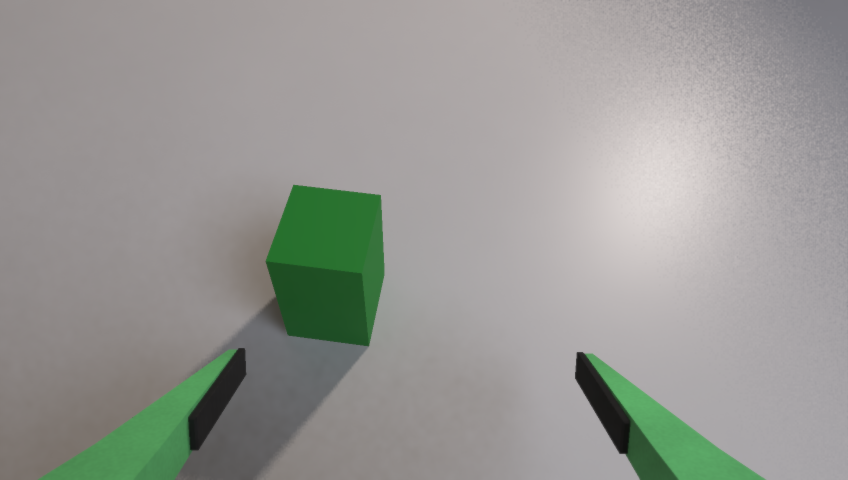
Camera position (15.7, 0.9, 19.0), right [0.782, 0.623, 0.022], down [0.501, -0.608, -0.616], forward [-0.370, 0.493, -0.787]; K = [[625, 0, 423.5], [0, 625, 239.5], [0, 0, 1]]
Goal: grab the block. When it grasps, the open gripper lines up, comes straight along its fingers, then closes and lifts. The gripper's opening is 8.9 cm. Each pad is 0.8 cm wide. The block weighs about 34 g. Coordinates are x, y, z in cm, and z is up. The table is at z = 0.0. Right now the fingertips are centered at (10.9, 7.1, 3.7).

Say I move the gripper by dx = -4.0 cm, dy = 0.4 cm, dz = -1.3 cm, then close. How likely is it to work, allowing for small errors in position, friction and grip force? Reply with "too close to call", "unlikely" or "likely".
too close to call

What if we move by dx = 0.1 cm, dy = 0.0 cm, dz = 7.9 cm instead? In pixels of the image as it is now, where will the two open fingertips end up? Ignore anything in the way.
(156, 147) and (681, 155)
